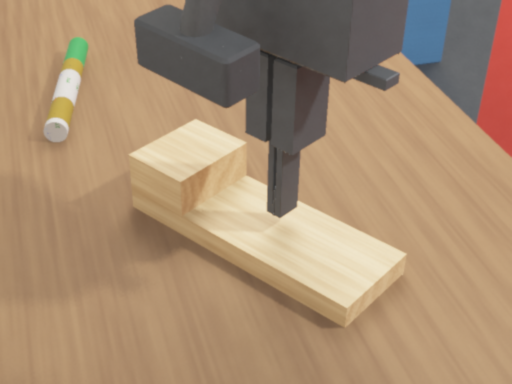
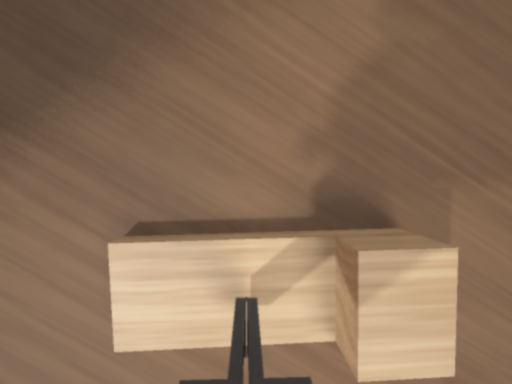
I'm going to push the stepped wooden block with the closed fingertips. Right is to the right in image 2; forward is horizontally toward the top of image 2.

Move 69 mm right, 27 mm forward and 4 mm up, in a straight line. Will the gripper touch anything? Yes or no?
Yes
